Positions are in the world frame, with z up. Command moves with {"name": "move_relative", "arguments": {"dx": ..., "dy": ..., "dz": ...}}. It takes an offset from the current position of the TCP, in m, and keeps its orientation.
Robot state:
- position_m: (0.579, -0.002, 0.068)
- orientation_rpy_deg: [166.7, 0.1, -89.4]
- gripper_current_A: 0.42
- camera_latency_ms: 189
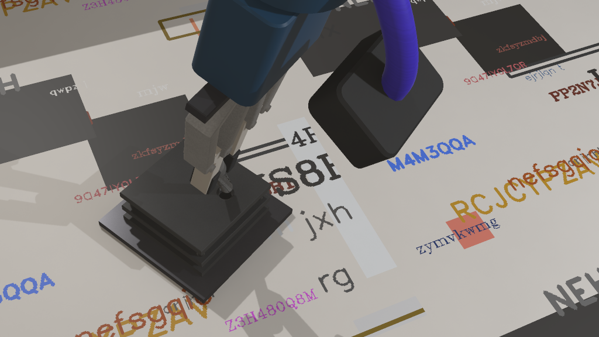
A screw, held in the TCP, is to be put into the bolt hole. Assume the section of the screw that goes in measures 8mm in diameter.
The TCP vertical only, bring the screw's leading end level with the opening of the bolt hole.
{"name": "move_relative", "arguments": {"dx": 0.000, "dy": 0.000, "dz": -0.005}}

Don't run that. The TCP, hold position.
{"name": "move_relative", "arguments": {"dx": 0.000, "dy": 0.000, "dz": 0.000}}

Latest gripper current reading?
0.42 A
